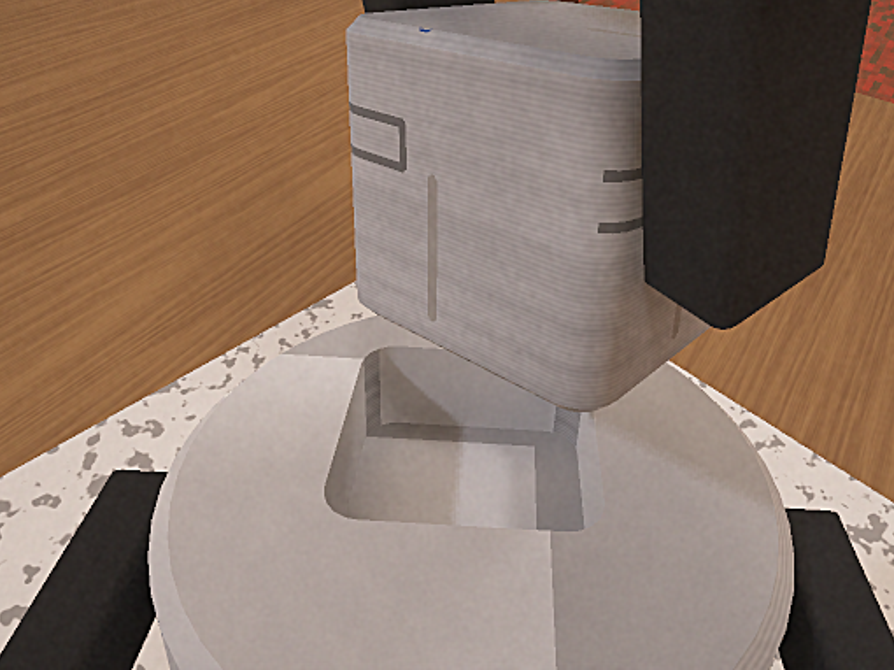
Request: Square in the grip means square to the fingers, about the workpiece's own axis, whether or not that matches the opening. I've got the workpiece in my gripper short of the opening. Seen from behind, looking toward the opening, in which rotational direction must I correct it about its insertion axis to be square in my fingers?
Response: Clockwise
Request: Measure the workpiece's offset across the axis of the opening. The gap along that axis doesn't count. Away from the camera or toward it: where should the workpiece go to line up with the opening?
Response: Away from it
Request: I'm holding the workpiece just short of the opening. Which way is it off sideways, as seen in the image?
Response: Right.
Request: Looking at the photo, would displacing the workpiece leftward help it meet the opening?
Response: Yes
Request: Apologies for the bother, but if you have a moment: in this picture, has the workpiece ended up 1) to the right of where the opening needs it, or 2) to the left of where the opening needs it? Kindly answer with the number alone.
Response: 1
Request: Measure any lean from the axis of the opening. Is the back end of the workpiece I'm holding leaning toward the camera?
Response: No.
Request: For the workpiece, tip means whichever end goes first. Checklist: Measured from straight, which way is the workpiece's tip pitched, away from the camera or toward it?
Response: The tip is pitched 5° toward the camera.
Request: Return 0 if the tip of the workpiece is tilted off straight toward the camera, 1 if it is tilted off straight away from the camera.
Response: 0
